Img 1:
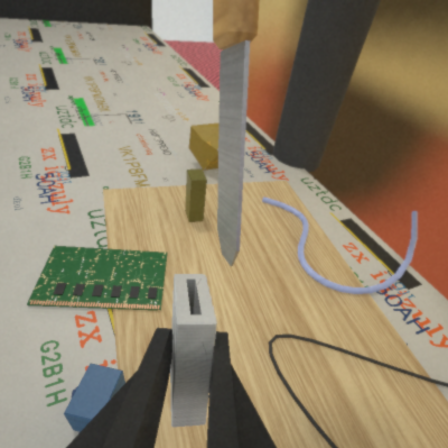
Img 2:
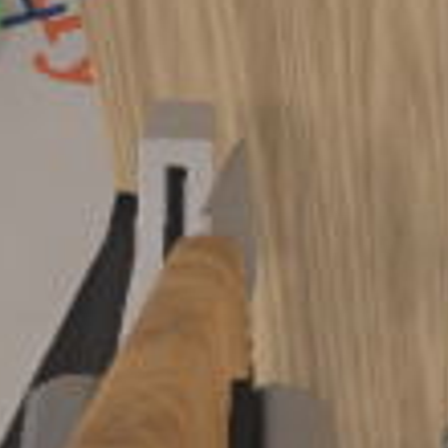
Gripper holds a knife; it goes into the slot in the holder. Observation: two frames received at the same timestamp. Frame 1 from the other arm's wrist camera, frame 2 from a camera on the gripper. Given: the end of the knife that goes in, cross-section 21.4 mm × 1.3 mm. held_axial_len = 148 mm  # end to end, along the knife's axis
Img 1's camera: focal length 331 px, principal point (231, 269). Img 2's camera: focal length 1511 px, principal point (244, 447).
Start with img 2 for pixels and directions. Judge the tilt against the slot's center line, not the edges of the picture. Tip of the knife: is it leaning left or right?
Right.
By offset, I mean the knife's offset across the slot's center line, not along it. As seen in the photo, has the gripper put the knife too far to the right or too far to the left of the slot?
It has put it too far to the right.
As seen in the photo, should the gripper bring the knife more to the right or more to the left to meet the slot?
It should bring it more to the left.
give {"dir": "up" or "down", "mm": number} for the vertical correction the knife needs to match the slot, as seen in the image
{"dir": "down", "mm": 7.8}
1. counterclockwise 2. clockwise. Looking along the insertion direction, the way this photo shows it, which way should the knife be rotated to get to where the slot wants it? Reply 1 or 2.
2
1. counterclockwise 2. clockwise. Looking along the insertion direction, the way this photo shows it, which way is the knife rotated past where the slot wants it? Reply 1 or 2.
1
